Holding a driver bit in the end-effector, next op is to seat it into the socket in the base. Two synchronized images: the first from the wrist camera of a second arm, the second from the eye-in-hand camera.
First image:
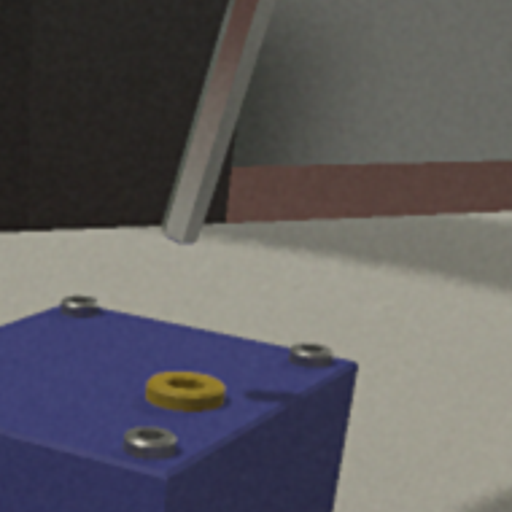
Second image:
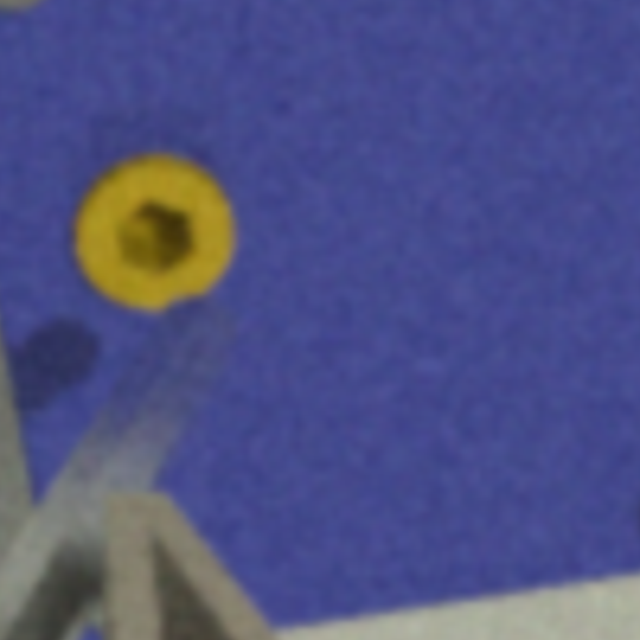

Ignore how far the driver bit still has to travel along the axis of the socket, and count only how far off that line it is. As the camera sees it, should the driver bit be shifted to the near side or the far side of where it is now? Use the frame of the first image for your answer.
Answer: the far side

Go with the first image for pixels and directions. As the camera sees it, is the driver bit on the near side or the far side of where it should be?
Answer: the near side

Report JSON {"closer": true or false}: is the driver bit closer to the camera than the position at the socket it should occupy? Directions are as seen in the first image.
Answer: {"closer": true}

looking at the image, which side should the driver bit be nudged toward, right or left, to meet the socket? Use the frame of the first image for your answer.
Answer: right

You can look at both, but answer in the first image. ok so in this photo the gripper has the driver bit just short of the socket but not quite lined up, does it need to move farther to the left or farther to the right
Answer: farther to the right

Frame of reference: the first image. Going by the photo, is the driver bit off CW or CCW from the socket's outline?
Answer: It's off 21.6° CW.

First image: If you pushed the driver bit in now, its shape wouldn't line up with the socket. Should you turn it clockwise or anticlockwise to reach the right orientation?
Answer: Turn it anticlockwise.

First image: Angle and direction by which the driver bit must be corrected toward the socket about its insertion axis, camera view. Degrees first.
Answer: 21.6° counterclockwise

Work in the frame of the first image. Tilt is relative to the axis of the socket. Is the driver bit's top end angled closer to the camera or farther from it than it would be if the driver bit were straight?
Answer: It's angled closer to the camera.

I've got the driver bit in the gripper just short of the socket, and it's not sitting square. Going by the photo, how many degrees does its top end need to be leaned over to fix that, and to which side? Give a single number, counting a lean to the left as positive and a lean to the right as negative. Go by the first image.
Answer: 12.8°

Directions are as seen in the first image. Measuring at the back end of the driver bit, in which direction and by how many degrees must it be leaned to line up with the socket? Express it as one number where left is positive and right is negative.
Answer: +12.8°
